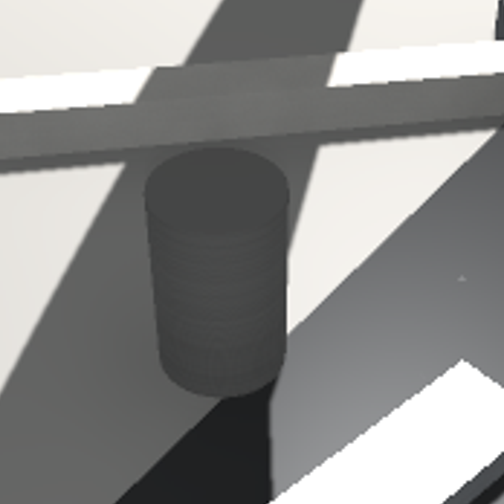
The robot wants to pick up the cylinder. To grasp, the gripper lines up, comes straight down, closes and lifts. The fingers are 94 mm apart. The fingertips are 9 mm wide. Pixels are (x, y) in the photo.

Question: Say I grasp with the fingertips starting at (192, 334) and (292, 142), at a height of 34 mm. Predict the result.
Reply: It's held firmly, and lifts cleanly.
